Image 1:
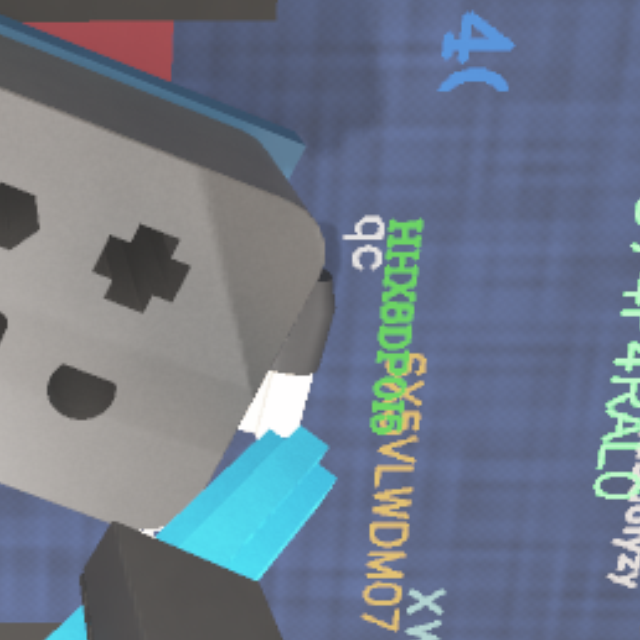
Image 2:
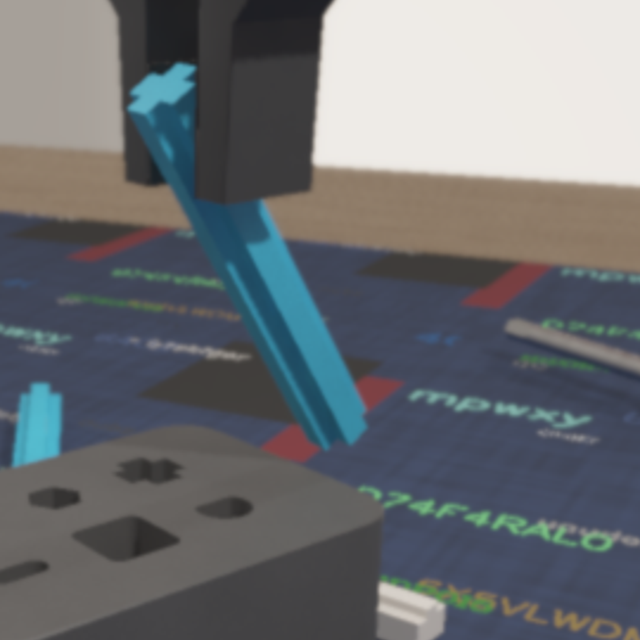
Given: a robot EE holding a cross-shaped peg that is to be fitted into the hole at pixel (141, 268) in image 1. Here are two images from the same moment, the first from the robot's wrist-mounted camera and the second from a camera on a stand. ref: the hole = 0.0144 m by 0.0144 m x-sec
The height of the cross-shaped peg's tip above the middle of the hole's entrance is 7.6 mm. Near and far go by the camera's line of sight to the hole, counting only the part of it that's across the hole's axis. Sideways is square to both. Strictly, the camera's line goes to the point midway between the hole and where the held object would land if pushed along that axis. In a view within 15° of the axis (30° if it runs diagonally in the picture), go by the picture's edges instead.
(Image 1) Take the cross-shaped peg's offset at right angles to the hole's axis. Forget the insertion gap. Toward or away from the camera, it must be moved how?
Toward the camera
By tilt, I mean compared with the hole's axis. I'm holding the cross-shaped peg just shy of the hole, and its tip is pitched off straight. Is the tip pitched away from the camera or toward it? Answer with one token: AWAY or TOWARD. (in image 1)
AWAY
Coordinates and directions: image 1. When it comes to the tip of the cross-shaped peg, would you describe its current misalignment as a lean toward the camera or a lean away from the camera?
Away
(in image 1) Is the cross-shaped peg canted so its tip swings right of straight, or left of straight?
Right
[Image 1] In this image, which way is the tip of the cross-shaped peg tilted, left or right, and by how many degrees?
Right, 25 degrees
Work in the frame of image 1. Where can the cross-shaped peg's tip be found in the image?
(294, 465)
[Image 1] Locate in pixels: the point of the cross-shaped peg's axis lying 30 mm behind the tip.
(232, 533)
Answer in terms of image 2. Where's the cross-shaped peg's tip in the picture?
(337, 426)
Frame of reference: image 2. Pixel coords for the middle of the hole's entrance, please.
(149, 470)
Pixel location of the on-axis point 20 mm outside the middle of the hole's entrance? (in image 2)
(148, 380)
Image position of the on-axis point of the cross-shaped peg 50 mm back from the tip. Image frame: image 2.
(247, 252)
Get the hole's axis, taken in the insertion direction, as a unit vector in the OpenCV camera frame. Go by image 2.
[0.04, 0.94, 0.33]
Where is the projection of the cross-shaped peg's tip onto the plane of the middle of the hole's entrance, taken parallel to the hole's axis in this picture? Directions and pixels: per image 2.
(335, 459)
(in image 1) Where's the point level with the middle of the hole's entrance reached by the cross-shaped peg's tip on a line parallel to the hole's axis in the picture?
(283, 438)
